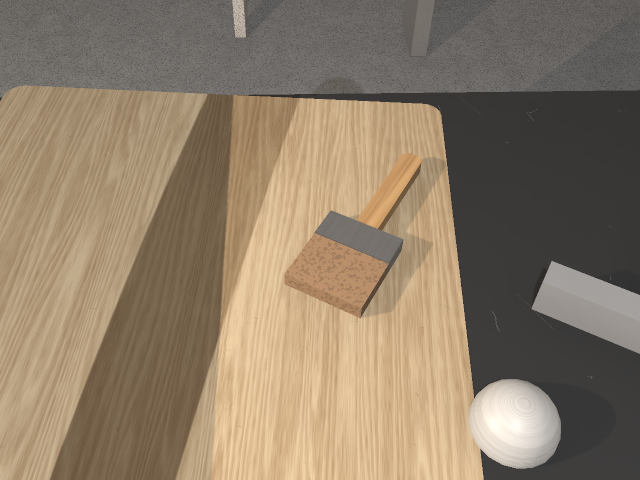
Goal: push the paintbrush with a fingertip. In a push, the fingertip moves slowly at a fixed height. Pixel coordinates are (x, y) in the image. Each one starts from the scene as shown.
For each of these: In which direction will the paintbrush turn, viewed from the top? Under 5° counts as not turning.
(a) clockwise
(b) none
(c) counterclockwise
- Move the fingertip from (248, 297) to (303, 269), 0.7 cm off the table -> b
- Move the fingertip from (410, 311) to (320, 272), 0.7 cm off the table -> a
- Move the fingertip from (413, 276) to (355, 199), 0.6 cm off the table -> c
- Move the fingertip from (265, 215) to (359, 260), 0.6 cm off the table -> c
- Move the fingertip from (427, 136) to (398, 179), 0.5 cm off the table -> b
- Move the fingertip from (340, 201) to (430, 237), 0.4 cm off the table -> a
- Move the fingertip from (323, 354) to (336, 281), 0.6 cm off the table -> b
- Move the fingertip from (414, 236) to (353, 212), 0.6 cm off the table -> c
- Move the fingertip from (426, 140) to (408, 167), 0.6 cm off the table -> b
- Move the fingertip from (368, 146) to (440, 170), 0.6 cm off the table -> a
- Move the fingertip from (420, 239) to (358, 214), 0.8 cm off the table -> c
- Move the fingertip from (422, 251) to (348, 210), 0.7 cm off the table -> c
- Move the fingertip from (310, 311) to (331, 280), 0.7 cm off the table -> b
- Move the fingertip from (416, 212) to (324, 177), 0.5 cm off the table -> c
